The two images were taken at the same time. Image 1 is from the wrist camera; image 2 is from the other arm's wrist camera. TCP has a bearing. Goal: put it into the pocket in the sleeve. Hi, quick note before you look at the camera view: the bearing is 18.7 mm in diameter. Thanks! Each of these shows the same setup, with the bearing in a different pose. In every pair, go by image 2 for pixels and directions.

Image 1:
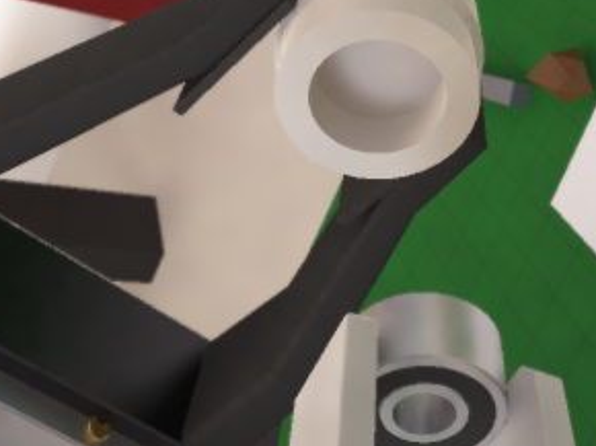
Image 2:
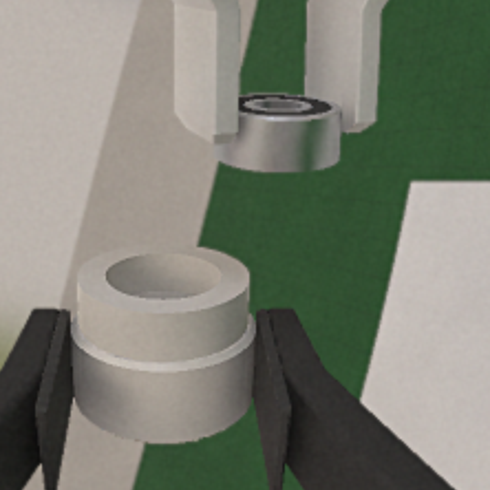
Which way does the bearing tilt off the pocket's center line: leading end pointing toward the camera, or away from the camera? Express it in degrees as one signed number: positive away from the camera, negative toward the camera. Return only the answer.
1
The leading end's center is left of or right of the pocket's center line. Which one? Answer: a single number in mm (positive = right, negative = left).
17.2

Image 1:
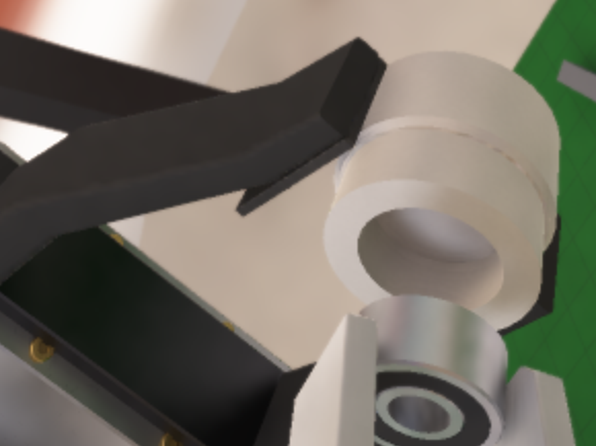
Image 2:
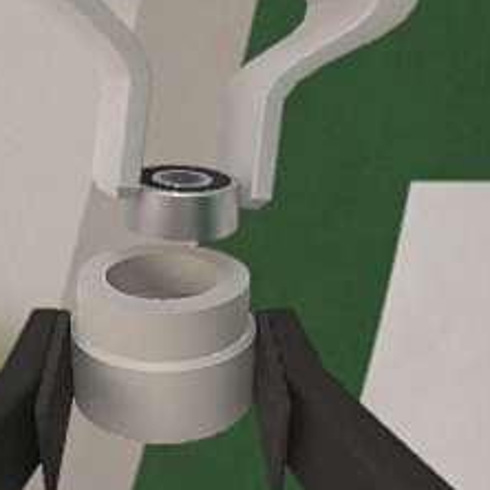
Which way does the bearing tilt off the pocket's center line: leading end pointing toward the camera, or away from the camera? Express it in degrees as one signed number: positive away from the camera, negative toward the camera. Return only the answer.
-1
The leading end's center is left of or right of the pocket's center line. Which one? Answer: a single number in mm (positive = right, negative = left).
2.7
